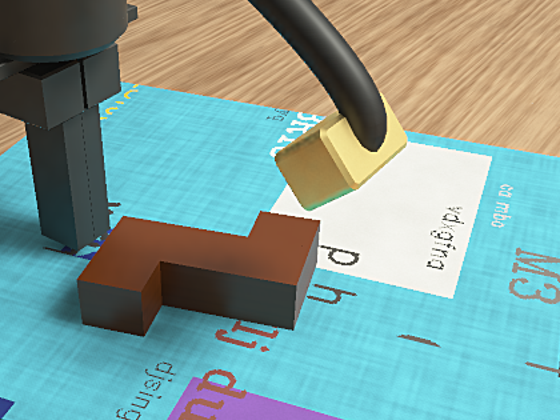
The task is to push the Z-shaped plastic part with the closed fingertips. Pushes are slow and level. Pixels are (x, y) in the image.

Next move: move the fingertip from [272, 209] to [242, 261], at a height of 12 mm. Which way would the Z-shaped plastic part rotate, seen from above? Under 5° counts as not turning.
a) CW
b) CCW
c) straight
a
